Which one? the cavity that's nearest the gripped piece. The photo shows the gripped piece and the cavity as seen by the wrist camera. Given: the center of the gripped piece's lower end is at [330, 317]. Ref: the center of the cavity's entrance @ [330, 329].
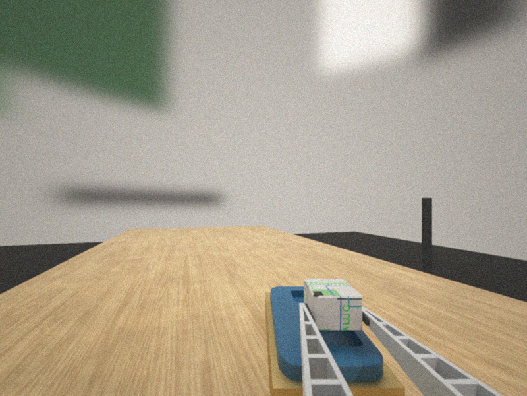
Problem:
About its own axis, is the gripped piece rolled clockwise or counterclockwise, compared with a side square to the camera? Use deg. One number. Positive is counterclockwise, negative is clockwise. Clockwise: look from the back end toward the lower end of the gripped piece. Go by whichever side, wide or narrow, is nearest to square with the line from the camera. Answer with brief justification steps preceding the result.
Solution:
Across its lower end, its midline runs from [309, 317] to [351, 317]
Square to the camera, that would run from [308, 313] to [353, 321]
So it's rolled about 19° counterclockwise
Answer: 19
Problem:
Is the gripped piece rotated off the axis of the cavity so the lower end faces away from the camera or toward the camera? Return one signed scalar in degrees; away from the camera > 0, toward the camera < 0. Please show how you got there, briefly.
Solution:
Lower end at [330, 317]
20 mm back along its center line: [330, 289]
If it were straight, that would be at [330, 289]
The difference has a component of 0.0 px away from the camera
At about 0.53 px/mm, that's 0.0 / 0.53 = 0.0 mm
Its back end leans asin(0.0 / 20) = 0° that way
Answer: 0
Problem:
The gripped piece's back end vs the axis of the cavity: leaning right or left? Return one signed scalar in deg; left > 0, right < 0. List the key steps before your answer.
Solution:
Lower end at [330, 317]
20 mm back along its center line: [330, 289]
If it were straight, that would be at [330, 289]
The difference has a component of 0.0 px left
At about 1.45 px/mm, that's 0.0 / 1.45 = 0.0 mm
Its back end leans asin(0.0 / 20) = 0° that way
Answer: 0
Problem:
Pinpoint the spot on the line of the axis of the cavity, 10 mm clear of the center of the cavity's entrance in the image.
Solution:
[330, 316]
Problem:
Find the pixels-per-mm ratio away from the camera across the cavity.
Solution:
0.8
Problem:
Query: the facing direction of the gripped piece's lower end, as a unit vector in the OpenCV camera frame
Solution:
[-0.02, 1.00, -0.03]
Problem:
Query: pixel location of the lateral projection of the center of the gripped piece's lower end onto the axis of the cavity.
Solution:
[330, 317]
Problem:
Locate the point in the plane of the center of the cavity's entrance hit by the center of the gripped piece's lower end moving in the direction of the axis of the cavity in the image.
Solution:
[330, 330]
